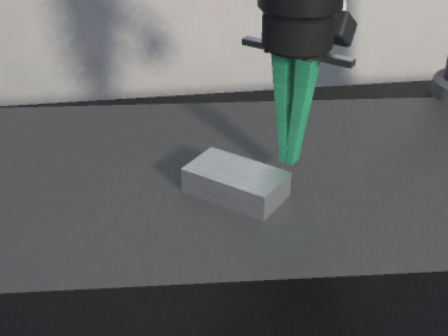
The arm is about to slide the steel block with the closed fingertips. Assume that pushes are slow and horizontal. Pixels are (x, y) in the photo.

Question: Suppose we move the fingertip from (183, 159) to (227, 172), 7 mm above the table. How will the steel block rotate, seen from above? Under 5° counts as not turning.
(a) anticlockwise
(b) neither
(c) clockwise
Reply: c
